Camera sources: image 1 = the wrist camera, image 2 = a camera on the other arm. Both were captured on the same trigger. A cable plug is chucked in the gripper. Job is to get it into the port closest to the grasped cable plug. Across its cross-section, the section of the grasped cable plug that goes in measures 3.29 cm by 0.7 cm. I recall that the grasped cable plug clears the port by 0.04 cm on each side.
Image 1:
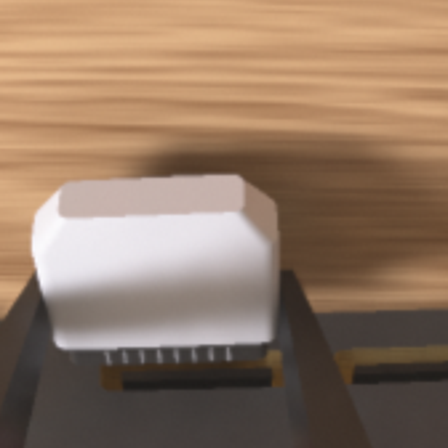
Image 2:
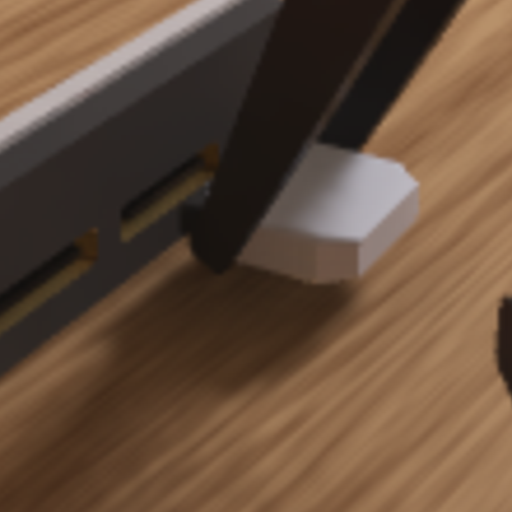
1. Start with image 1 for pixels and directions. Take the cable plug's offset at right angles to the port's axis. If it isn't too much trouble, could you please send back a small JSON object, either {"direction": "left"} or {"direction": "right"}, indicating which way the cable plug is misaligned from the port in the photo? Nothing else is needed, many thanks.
{"direction": "left"}

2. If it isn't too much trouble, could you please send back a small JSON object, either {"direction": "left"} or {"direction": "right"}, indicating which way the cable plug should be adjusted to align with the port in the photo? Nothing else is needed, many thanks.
{"direction": "right"}

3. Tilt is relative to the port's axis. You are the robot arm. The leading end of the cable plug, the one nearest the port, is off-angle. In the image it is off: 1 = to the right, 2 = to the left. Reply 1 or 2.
1

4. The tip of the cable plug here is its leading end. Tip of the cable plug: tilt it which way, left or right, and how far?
3° to the left

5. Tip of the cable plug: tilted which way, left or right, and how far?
3° to the right

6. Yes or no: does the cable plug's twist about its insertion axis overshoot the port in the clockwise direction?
Yes

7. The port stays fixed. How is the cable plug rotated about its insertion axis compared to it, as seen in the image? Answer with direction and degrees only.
clockwise 2 degrees

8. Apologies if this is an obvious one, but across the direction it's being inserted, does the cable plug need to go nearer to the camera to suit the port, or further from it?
further

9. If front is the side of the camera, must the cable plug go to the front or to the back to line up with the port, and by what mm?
To the back, 1.4 mm.
